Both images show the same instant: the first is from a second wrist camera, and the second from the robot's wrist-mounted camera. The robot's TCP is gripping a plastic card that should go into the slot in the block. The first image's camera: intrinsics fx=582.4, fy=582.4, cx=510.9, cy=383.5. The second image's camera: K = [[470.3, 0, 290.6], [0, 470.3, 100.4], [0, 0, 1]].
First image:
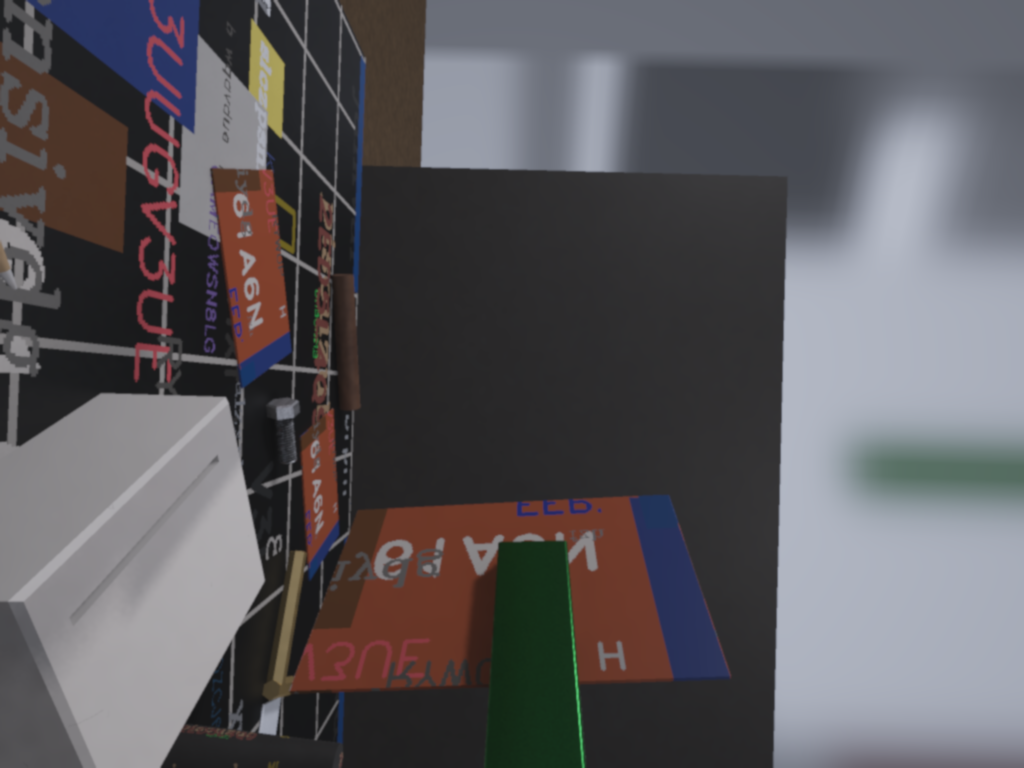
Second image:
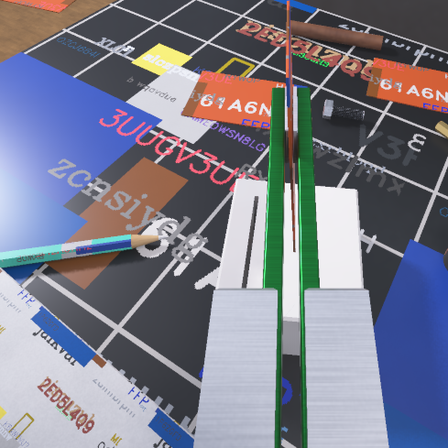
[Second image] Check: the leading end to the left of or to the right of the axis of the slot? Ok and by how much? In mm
18 mm right

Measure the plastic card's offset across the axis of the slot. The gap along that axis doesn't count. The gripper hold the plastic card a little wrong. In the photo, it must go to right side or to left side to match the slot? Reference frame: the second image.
Left side

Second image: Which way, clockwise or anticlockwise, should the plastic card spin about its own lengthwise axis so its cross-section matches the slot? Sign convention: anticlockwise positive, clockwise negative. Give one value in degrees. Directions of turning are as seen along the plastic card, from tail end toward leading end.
-3

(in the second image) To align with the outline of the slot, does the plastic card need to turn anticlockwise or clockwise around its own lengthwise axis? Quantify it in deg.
3° clockwise

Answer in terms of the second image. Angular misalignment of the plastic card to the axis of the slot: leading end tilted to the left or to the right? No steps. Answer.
Right

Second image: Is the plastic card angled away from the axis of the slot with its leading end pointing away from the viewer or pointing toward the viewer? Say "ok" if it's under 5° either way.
ok

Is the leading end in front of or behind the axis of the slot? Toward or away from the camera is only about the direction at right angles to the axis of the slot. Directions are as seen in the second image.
Behind

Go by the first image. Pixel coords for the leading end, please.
[329, 586]

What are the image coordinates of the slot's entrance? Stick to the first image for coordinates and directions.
[158, 524]

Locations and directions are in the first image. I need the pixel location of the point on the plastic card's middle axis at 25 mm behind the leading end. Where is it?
[432, 581]

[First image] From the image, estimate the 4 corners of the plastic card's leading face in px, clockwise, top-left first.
[356, 513], [356, 515], [292, 687], [290, 684]

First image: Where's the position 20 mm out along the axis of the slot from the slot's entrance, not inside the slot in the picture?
[247, 527]

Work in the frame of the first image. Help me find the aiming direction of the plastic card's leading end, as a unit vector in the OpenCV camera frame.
[-1.00, 0.06, 0.05]

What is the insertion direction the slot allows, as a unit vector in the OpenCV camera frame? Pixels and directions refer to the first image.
[-1.00, -0.03, 0.01]

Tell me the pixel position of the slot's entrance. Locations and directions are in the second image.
[250, 242]

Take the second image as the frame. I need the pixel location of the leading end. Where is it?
[294, 196]

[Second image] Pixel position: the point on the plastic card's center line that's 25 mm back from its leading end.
[292, 157]

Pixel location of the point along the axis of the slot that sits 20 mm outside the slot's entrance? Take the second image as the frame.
[251, 217]

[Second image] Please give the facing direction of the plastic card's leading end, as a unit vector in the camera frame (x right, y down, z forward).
[0.03, 0.76, 0.65]

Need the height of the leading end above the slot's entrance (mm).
36

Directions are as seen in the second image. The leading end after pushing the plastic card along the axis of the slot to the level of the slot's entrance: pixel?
[288, 242]

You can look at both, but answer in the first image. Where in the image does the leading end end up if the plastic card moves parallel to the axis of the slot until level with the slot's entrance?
[180, 581]
